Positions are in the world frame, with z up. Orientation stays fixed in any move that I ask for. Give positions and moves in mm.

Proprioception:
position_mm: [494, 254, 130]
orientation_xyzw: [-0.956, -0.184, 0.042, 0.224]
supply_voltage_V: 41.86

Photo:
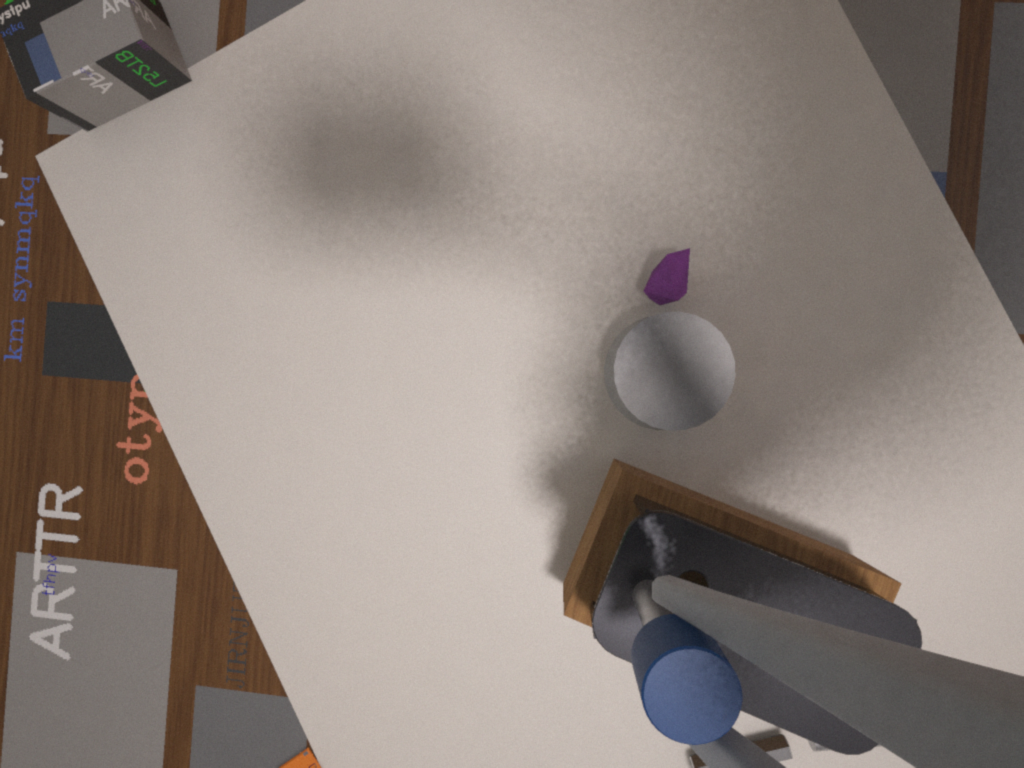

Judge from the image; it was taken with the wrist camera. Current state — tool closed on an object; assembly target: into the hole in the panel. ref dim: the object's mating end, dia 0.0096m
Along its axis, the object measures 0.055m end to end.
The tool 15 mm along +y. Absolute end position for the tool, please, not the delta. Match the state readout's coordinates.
[494, 269, 130]
